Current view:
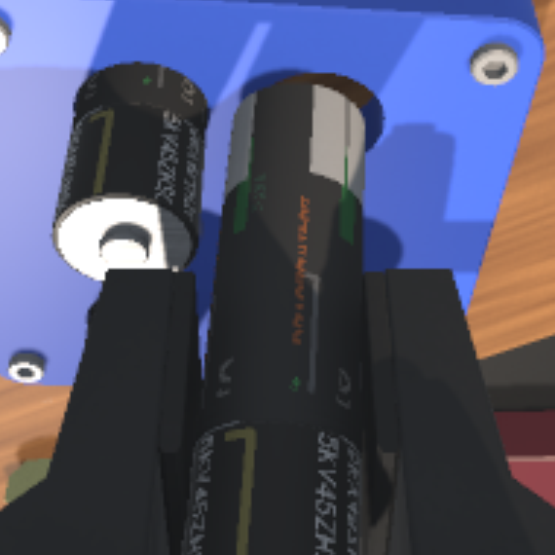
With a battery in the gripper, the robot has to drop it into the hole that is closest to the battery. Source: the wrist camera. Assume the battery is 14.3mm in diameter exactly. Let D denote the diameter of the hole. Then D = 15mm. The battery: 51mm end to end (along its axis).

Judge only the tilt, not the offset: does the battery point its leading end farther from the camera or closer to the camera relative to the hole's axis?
closer

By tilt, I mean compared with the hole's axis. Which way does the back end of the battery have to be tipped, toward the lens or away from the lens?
Toward the lens

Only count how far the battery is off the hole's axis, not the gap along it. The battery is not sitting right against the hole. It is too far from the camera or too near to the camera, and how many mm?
Too near to the camera, by 2 mm.

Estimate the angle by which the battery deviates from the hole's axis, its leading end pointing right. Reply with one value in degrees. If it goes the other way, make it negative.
4

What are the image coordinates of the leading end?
[298, 125]

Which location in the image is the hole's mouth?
[317, 122]

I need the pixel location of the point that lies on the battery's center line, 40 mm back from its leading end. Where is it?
[275, 487]

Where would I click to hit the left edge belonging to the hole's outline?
[249, 124]

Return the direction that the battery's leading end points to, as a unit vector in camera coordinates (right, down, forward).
[0.06, -0.72, 0.70]

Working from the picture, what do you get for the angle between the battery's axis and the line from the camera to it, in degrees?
49°

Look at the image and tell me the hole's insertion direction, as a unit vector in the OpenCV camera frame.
[0.00, -0.66, 0.75]

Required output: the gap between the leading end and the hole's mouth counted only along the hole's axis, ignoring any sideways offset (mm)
2 mm

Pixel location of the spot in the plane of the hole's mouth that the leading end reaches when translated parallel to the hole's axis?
[298, 111]

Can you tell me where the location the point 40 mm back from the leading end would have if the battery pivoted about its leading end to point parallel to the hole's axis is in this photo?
[304, 470]
